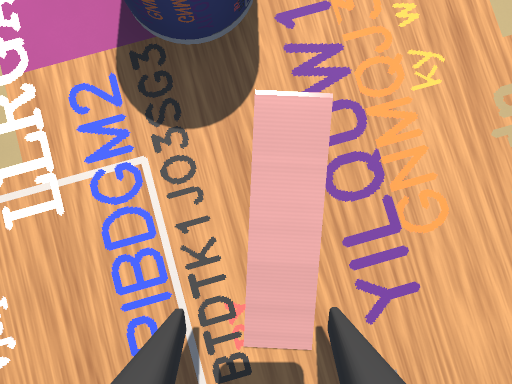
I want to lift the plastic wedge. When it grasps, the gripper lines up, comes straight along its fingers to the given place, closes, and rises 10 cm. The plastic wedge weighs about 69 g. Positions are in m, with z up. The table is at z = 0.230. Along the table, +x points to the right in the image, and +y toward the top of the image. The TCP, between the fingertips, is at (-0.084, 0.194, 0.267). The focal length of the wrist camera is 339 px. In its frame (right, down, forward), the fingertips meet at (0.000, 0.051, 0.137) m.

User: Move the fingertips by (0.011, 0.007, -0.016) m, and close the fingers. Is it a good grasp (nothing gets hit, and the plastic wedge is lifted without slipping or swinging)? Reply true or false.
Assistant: false

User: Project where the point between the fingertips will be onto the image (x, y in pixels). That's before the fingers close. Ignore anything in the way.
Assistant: (280, 292)

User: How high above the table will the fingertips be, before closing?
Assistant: 0.021 m
